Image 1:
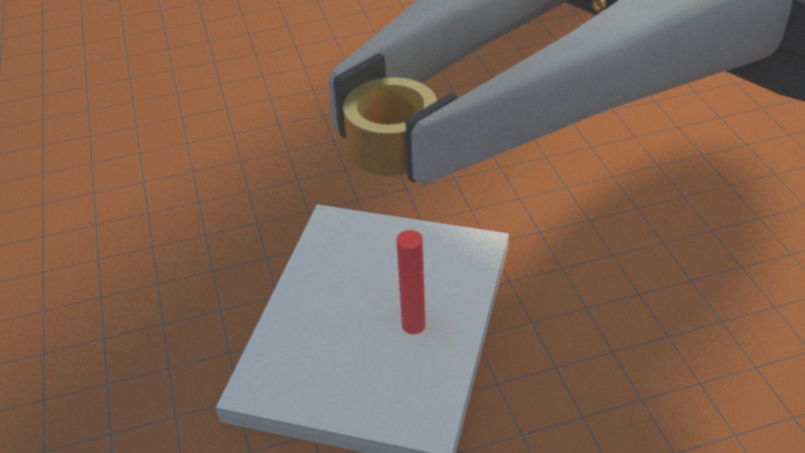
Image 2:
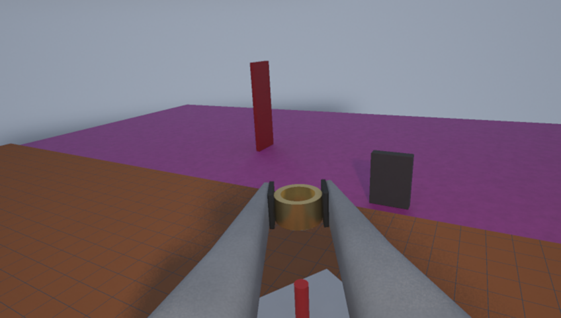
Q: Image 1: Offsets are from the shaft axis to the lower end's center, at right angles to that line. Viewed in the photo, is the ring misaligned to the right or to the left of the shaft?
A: Left
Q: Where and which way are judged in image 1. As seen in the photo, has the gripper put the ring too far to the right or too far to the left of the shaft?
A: It has put it too far to the left.
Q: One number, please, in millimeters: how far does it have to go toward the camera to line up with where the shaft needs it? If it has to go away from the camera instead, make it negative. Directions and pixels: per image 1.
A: -2.7 mm
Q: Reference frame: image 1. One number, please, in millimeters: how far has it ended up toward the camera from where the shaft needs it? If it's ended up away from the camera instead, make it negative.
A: +2.7 mm
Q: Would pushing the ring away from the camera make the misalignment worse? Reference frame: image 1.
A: No
